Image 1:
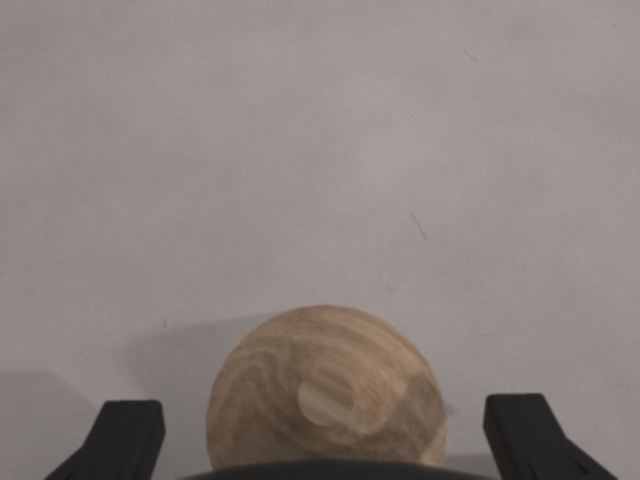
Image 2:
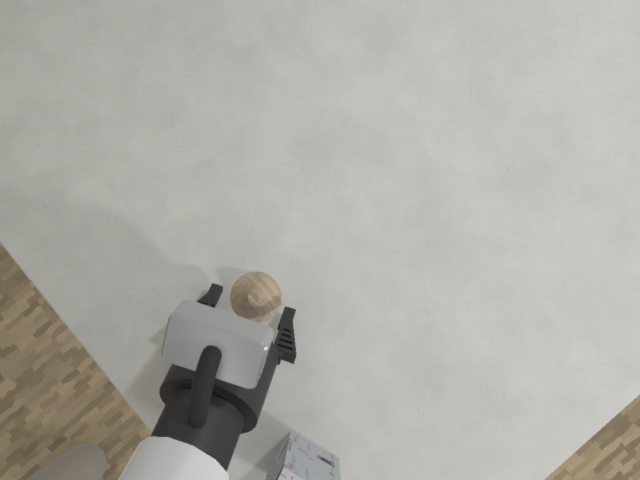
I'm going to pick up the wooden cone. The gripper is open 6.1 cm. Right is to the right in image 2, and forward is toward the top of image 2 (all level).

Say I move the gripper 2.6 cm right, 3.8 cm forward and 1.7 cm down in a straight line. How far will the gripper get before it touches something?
About 2.1 cm
